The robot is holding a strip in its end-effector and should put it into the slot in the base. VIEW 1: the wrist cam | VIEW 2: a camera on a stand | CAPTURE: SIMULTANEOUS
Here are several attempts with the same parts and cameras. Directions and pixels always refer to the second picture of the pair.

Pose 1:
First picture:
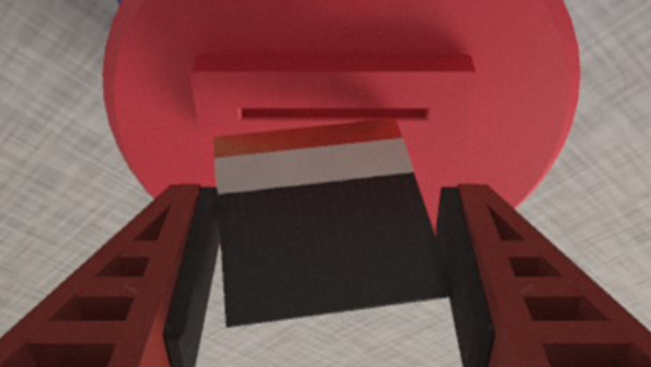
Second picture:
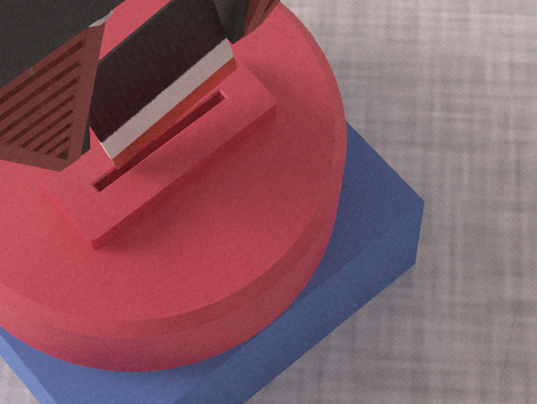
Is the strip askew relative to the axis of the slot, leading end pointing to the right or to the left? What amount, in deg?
Right, 10°

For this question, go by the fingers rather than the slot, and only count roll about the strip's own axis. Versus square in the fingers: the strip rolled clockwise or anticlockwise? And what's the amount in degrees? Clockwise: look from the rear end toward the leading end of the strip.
0°

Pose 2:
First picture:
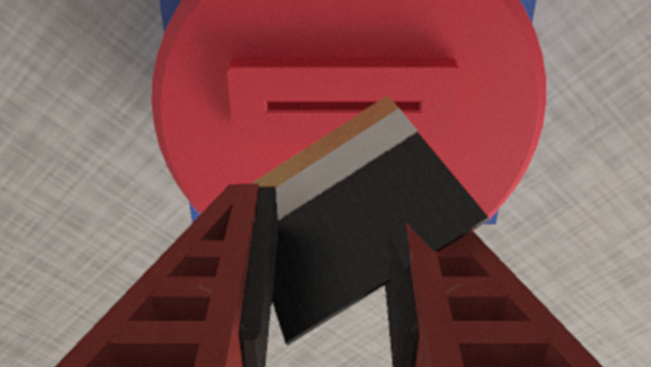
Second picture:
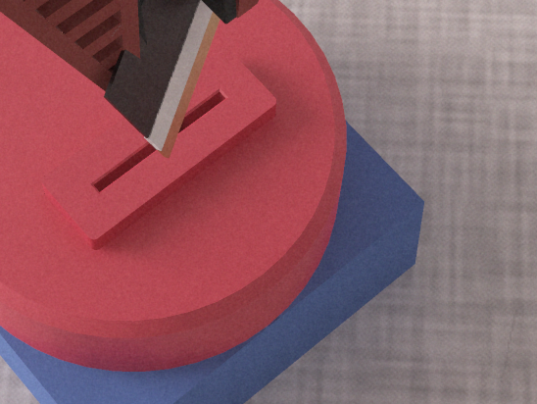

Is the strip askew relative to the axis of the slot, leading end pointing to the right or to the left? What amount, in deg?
Right, 14°

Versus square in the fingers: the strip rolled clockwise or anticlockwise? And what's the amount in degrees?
Anticlockwise, 29°

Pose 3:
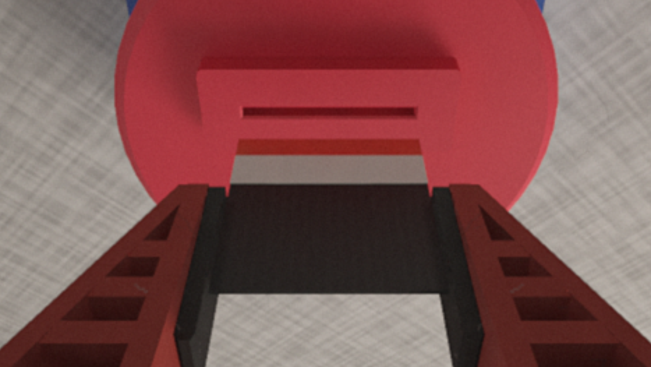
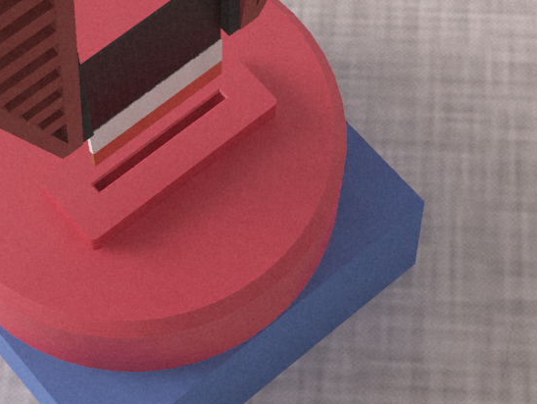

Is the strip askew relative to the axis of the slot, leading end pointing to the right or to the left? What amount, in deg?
0°

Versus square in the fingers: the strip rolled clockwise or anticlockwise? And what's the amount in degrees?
0°

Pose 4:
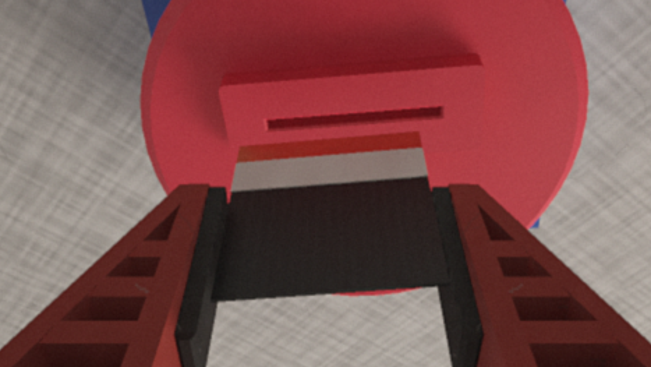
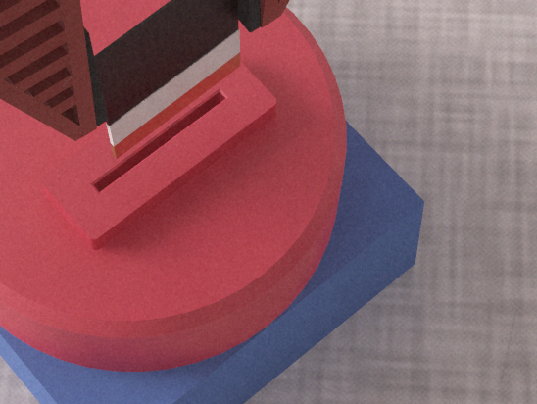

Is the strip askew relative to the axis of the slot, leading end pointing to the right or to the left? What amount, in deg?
Right, 1°

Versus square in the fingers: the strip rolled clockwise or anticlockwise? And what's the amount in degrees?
Anticlockwise, 6°

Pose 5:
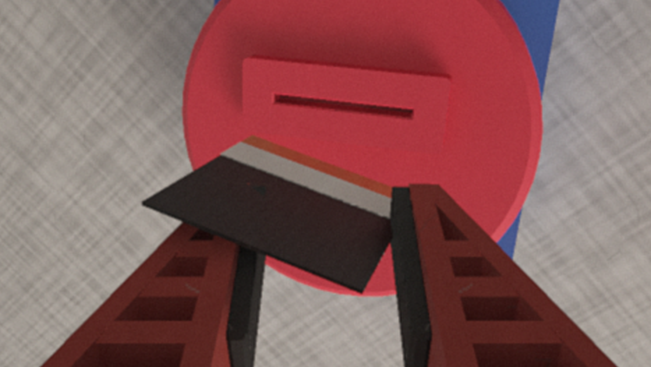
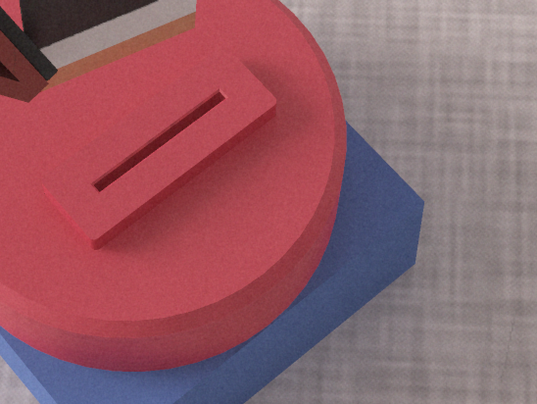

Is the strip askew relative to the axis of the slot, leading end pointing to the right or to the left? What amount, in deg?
Left, 3°

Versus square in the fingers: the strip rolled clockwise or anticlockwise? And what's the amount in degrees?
Clockwise, 16°

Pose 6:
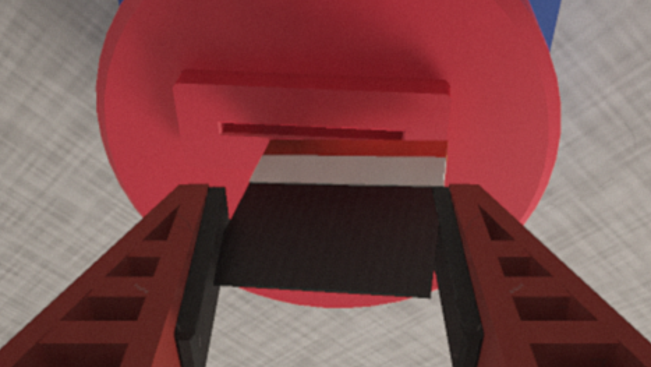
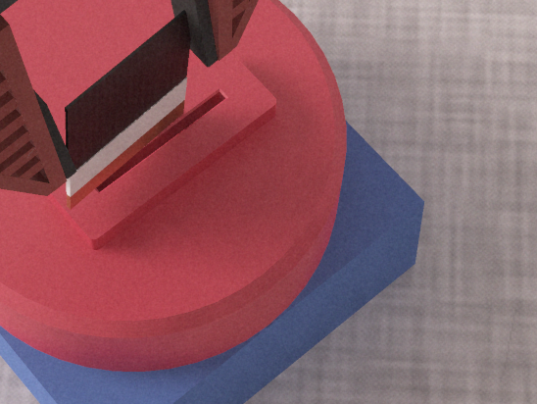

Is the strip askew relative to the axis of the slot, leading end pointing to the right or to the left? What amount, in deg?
Left, 6°

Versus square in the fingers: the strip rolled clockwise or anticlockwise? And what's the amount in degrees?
Anticlockwise, 7°
